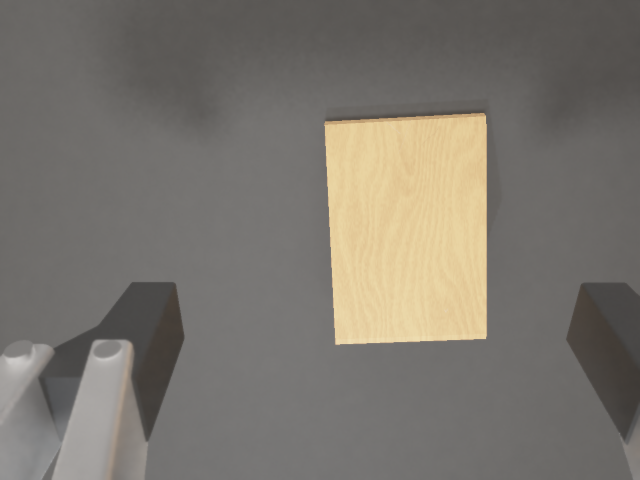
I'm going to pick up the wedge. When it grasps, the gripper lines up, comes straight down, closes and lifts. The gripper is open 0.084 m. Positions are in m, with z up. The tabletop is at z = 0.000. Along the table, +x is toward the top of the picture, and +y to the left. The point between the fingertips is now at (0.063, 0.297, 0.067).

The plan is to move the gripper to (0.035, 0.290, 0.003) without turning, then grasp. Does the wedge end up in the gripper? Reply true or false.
true
